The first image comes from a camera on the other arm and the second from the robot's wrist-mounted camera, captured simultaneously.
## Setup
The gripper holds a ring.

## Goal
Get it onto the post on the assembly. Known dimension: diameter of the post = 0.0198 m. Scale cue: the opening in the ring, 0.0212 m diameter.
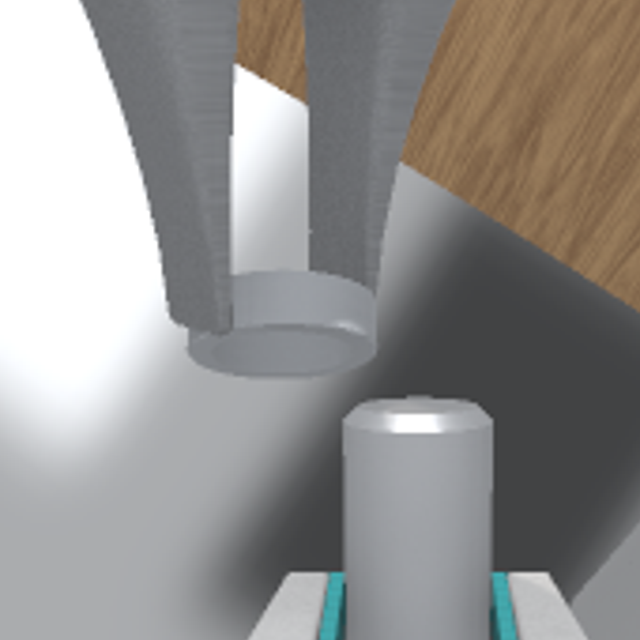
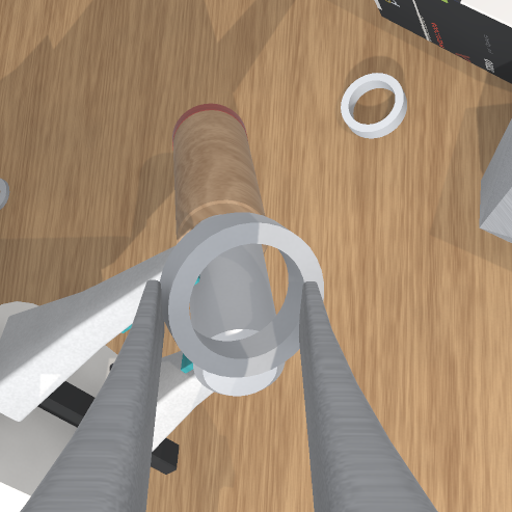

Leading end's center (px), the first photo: (282, 353)
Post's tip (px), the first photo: (418, 405)
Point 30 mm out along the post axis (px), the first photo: (418, 176)
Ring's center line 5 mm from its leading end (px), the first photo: (282, 322)
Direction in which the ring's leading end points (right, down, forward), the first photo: [0.05, 0.96, -0.28]
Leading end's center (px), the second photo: (234, 287)
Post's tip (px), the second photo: (240, 370)
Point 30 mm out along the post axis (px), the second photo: (256, 492)
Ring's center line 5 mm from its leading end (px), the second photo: (243, 297)
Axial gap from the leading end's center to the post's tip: 5.3 mm
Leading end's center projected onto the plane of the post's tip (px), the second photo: (232, 270)
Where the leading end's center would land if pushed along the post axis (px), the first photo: (282, 389)
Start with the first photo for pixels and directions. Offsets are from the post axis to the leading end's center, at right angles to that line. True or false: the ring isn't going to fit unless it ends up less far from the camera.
True
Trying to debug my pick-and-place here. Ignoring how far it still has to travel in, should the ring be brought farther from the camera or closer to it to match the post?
Closer
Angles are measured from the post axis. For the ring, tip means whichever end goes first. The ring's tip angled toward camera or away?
toward
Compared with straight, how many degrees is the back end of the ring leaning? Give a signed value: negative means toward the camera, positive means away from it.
+22°
